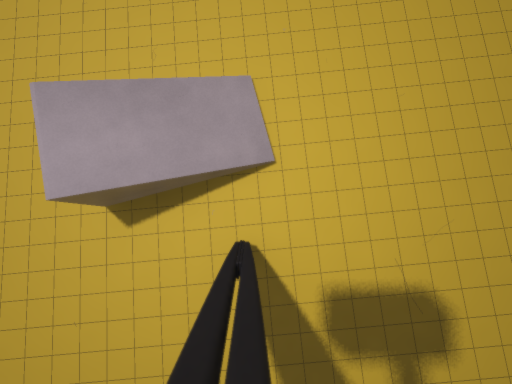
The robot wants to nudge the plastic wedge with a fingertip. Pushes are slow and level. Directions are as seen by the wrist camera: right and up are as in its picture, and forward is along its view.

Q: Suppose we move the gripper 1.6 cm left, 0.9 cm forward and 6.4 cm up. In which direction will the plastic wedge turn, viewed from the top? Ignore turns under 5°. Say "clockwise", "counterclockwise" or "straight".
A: counterclockwise

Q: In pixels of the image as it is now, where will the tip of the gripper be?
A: [216, 139]

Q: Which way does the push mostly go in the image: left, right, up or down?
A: up

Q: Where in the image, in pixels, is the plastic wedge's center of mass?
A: [146, 138]

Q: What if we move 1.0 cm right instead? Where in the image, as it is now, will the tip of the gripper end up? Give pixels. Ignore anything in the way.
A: [260, 247]
